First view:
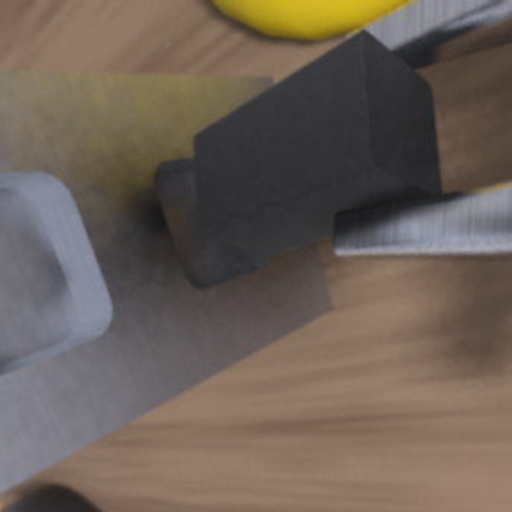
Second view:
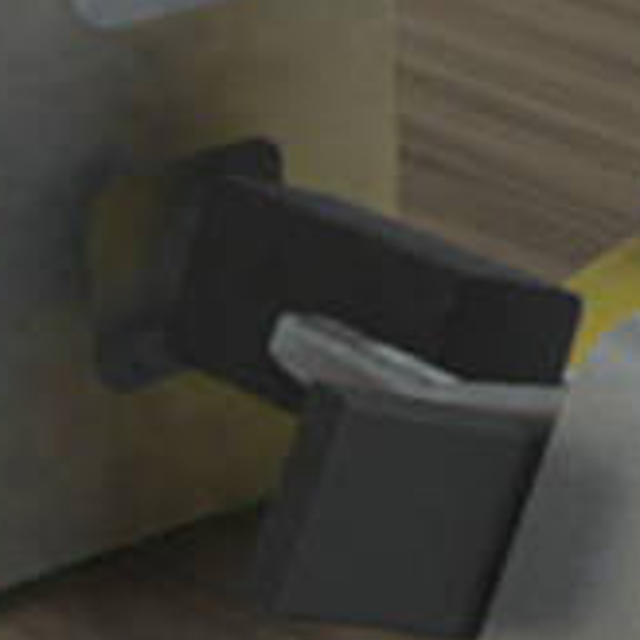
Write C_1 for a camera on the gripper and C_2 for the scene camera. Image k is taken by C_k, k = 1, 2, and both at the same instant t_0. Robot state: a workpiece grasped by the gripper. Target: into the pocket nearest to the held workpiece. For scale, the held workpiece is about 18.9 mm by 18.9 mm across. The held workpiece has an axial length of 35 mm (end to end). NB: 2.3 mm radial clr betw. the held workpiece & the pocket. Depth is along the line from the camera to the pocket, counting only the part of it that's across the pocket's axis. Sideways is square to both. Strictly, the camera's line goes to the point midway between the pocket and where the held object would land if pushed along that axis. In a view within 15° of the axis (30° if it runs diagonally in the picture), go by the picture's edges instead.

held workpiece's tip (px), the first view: [237, 197]
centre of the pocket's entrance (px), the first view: [217, 219]
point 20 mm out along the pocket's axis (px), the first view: [296, 195]
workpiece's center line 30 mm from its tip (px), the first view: [374, 134]
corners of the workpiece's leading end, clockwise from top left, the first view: [192, 129], [272, 163], [277, 257], [196, 237]
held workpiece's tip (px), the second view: [252, 274]
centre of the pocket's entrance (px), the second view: [190, 263]
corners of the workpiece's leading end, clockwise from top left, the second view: [211, 171], [345, 196], [292, 374], [156, 356]
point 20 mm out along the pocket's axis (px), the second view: [307, 326]
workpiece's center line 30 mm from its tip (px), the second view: [457, 363]
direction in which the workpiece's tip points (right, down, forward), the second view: [-0.72, -0.20, 0.66]
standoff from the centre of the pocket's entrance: 7.2 mm
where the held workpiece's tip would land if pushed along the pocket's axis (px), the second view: [211, 253]
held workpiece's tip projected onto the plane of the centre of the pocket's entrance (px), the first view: [211, 205]
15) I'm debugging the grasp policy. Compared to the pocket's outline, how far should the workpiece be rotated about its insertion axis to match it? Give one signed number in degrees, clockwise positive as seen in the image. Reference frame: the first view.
-24°
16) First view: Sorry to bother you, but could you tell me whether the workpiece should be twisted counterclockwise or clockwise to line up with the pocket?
Counterclockwise
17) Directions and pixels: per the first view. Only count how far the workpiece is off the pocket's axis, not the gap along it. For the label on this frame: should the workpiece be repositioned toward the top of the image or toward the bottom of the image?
Bottom
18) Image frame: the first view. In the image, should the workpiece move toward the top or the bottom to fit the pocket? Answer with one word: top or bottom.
bottom
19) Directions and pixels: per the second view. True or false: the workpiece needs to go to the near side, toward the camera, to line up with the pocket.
True
